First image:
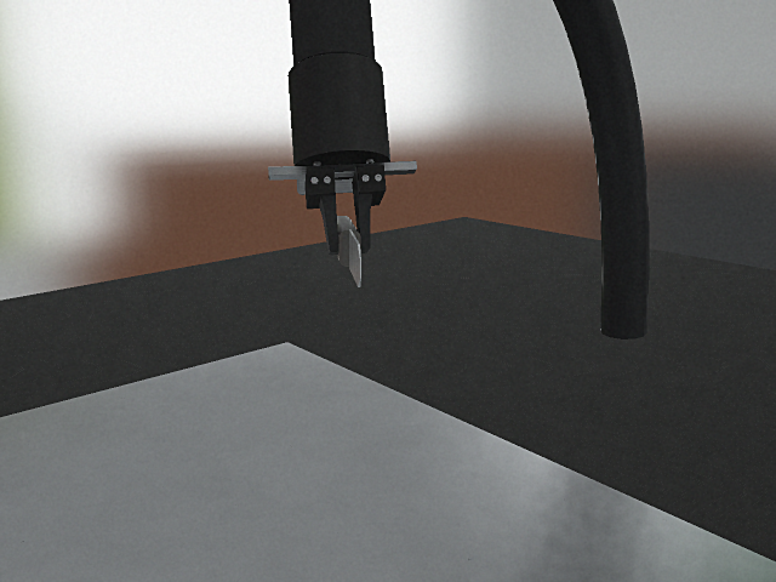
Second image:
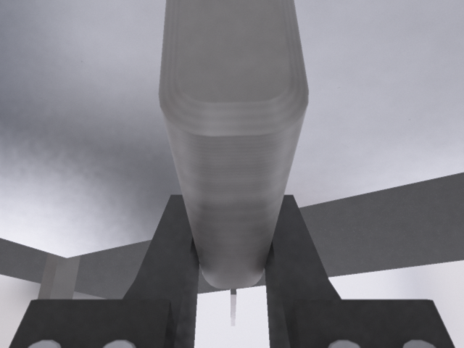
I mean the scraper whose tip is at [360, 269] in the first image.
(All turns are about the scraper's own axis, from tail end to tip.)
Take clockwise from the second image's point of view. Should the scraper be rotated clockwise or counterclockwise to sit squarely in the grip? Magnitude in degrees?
2 degrees clockwise
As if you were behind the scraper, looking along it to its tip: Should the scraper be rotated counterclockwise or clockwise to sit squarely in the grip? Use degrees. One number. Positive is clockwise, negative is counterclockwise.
2
